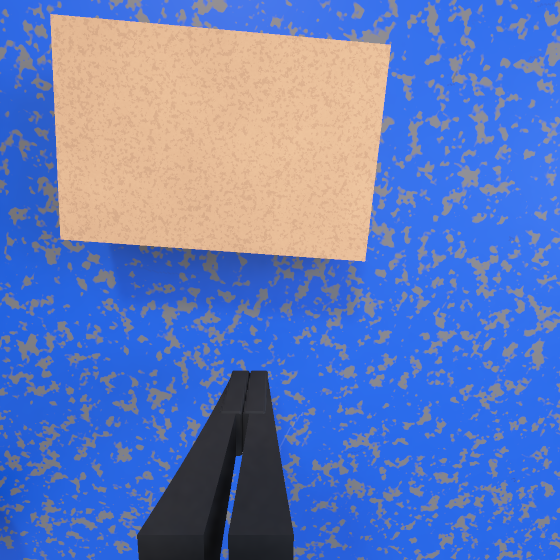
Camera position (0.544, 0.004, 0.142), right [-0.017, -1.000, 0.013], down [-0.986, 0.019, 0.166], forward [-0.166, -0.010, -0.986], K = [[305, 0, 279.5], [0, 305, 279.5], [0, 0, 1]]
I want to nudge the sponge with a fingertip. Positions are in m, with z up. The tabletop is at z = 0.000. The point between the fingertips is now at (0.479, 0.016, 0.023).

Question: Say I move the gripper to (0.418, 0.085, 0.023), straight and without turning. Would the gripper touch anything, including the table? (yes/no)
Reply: no

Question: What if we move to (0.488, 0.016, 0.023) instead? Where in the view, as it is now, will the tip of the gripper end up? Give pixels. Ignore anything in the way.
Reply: (249, 367)

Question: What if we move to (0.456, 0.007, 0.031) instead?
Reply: (272, 449)

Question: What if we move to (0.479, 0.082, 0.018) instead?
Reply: (98, 385)

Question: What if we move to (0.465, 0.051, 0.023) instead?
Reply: (169, 421)
